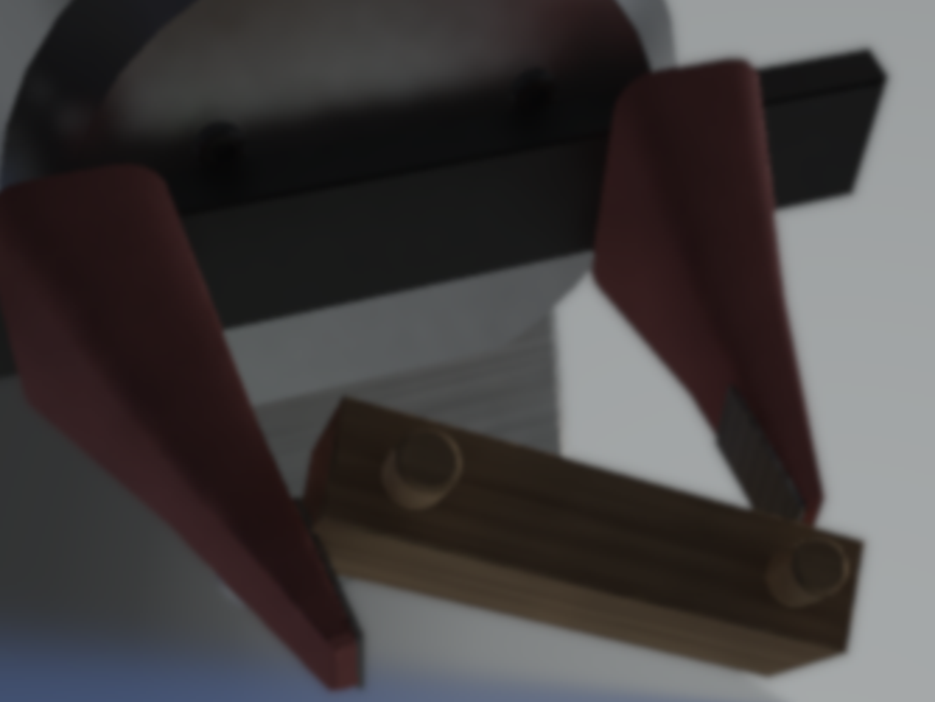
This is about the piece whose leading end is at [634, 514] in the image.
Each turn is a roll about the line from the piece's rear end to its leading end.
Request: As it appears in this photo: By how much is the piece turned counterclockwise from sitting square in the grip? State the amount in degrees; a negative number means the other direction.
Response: -29.6
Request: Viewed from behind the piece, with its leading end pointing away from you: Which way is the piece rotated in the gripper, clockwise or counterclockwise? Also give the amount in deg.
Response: 29.6° counterclockwise
